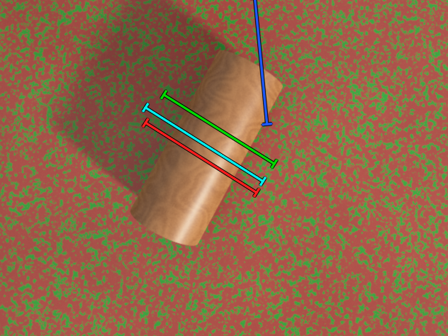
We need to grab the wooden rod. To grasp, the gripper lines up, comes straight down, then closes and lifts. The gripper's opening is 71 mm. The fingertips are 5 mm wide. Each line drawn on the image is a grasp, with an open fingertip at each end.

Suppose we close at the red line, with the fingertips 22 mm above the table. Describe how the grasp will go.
It's held firmly, and lifts cleanly.
